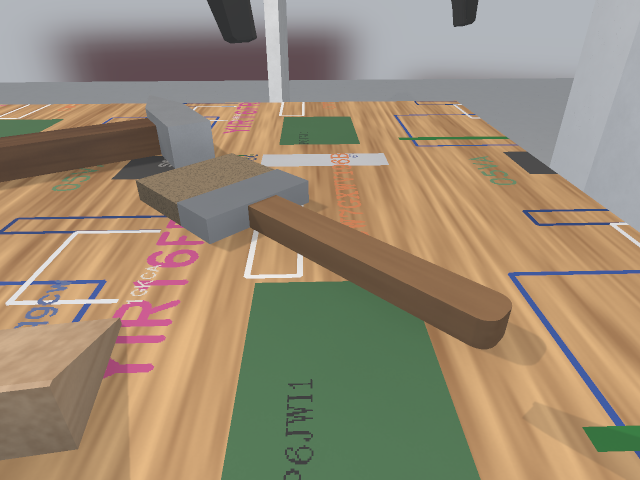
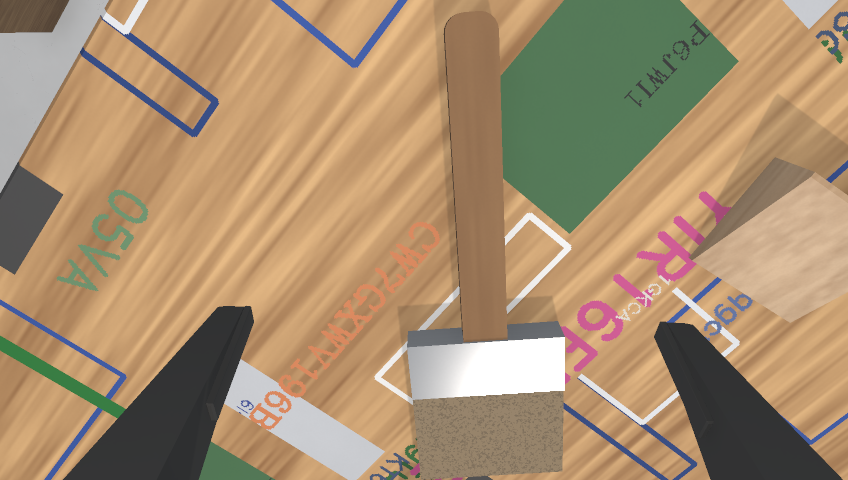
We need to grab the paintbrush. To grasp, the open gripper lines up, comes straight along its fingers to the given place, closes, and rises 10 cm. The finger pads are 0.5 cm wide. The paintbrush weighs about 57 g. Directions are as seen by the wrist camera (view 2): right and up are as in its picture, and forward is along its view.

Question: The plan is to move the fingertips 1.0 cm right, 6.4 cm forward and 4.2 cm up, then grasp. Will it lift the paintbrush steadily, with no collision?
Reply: No

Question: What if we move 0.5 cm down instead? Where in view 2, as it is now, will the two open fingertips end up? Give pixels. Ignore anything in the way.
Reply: (253, 333) and (656, 347)

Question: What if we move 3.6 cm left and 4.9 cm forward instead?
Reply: (189, 293) and (484, 304)

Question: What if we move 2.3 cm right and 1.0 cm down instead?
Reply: (348, 356) and (751, 371)

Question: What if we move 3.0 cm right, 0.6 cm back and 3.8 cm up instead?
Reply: (373, 150) and (795, 167)

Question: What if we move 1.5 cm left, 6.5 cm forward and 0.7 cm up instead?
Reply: (266, 270) and (538, 280)

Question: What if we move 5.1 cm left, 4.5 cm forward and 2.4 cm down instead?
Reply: (139, 369) and (441, 380)

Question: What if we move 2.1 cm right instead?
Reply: (341, 313) and (743, 328)
